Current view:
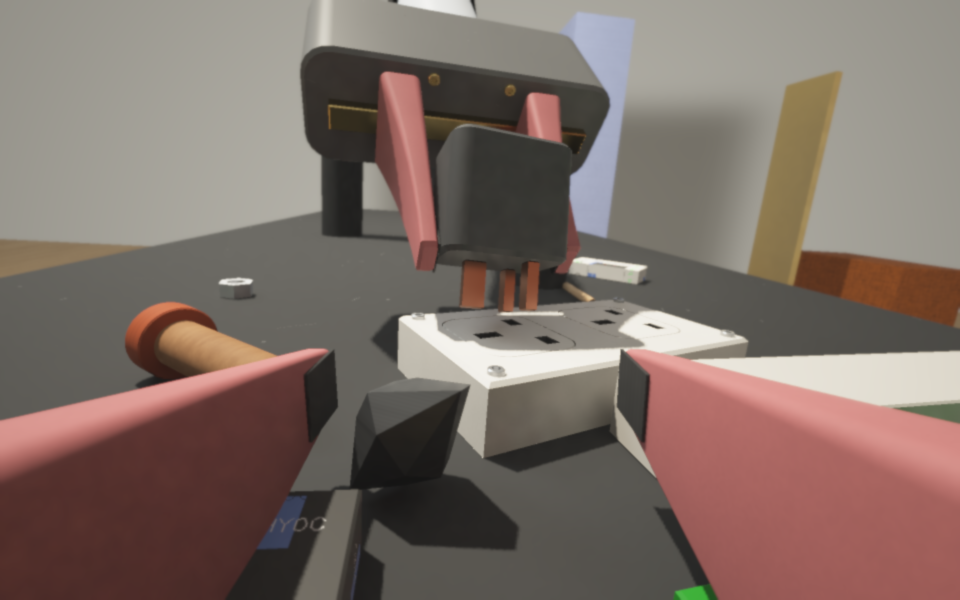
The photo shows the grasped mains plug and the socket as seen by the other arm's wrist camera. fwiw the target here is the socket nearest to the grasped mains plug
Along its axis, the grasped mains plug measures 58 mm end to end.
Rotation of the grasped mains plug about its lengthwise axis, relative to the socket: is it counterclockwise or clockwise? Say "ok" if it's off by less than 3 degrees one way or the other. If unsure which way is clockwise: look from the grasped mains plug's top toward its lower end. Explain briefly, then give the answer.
Across its lower end, its midline runs from [460, 307] to [520, 312]
Matched to the socket, that would run from [463, 306] to [517, 312]
So it's rolled about 14° clockwise
Final answer: Clockwise
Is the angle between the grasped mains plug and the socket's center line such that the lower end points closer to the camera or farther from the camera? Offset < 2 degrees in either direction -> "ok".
Closer
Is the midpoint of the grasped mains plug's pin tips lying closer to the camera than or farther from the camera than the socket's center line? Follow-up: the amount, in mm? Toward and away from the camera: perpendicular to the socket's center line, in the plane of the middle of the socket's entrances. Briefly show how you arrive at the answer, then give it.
Lower end at [491, 309], socket at [506, 333]
Gap along the axis ≈ 6.9 mm
Pushed straight in, it lands at [489, 327]
Its miss has a component of 3.7 px farther from the camera
Scale that way ≈ 0.82 px/mm
Offset = 3.7 / 0.82 = 4.5 mm
Final answer: 4.5 mm farther
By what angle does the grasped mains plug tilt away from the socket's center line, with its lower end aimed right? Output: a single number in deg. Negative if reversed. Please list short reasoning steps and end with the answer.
Lower end at [491, 309]
50 mm back along its center line: [499, 174]
If it were straight, that would be at [502, 165]
The difference has a component of 2.4 px left
At about 2.84 px/mm, that's 2.4 / 2.84 = 0.8 mm
Its top leans asin(0.8 / 50) = 1° that way, so its lower end points right
Final answer: 1
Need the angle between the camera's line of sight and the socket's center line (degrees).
73
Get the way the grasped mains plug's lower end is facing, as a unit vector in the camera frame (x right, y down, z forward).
[-0.07, 0.99, -0.08]
